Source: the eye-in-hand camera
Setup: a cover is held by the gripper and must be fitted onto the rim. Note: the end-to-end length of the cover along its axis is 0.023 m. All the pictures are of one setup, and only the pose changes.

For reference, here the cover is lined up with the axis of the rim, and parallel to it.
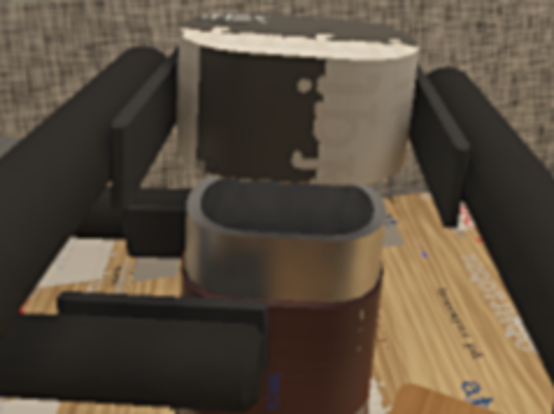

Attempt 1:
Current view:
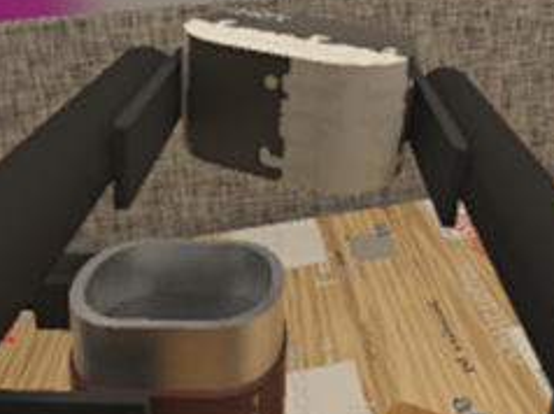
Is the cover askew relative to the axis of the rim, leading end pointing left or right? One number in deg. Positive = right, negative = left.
-2
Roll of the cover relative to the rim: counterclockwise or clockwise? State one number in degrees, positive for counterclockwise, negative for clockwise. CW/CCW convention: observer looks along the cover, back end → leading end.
-22
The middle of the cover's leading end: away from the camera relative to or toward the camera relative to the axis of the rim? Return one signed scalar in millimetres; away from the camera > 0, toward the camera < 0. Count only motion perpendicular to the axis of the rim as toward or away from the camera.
+4.7
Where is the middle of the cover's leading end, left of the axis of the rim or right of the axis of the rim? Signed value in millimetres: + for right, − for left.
+20.7
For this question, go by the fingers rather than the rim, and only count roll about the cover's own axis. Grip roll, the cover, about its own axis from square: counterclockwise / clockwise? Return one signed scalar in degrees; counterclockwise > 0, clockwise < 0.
-22
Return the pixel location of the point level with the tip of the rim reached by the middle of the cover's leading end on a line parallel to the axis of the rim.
(289, 255)
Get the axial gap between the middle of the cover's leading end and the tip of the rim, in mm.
24.0 mm

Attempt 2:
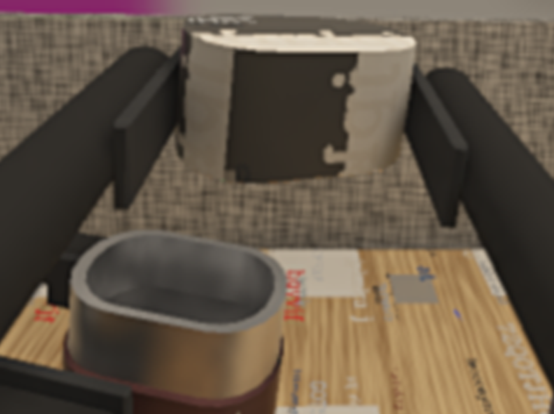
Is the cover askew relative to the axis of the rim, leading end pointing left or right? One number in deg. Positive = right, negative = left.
+1
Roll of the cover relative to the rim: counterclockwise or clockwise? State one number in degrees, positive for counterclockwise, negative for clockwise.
+31
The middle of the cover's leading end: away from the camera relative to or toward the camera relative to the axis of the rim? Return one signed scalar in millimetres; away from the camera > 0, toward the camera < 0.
+6.6
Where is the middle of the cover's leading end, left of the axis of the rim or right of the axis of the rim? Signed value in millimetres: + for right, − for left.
+17.4
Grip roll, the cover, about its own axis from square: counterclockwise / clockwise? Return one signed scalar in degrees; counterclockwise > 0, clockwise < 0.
+22
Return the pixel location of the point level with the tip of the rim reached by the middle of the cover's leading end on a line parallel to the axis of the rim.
(277, 258)
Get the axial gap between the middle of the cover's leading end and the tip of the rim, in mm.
24.1 mm

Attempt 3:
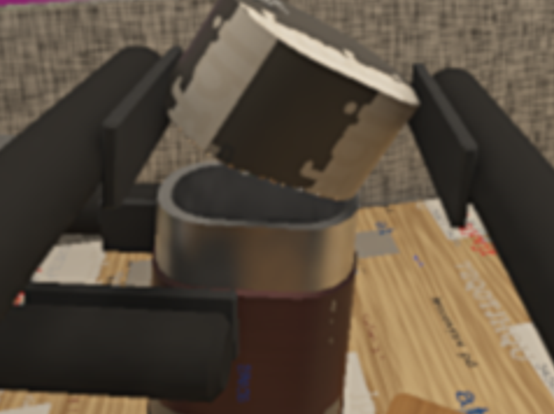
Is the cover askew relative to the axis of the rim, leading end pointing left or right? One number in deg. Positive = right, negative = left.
-28
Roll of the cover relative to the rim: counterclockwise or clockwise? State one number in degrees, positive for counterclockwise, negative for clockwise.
+24
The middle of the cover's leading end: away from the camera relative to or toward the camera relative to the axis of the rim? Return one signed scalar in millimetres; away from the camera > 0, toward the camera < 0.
-0.1
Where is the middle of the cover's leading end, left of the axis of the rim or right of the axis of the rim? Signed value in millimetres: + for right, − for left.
+0.1
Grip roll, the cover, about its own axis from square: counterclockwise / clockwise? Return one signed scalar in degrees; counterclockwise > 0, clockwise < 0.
+24
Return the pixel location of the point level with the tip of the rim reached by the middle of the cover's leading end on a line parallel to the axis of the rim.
(261, 191)
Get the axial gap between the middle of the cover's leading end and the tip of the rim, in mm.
11.3 mm

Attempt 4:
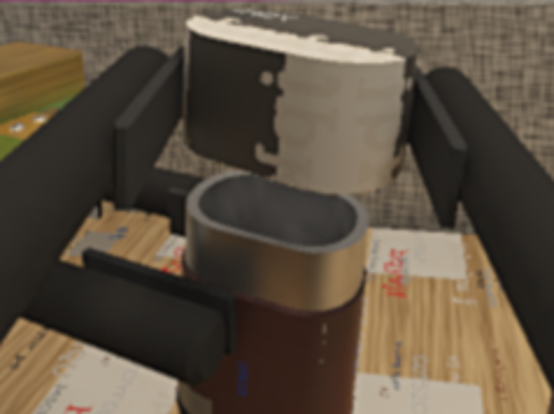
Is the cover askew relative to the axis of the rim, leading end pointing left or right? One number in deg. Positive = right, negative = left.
-1
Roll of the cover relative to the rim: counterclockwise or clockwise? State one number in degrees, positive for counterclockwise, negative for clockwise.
-6
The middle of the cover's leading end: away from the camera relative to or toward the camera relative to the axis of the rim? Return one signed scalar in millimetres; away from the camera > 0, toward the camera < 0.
-7.3
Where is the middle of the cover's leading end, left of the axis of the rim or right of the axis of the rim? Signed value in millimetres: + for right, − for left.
+1.9
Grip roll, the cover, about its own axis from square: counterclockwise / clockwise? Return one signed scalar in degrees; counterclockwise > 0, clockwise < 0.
-25
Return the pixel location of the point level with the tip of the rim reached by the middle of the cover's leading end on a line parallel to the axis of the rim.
(285, 227)
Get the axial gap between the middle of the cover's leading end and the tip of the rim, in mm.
17.7 mm
